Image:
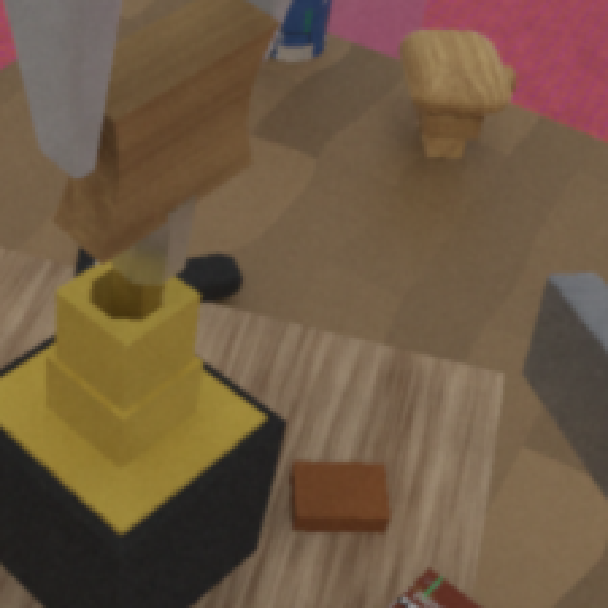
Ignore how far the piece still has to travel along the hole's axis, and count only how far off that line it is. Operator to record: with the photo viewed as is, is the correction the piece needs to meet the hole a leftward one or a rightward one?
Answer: Leftward

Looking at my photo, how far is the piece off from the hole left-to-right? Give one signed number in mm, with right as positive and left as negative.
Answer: +4.5 mm

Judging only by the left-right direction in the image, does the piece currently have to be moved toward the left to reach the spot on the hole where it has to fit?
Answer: Yes

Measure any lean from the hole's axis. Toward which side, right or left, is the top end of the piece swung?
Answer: right

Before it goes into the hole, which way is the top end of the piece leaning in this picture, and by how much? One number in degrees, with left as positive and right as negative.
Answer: -2.4°

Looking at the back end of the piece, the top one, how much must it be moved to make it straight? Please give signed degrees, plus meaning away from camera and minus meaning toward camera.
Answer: +7.3°

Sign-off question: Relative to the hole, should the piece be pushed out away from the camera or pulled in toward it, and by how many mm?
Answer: Out away from the camera, 2.2 mm

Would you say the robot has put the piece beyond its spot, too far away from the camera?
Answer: No

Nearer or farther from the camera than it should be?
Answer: nearer
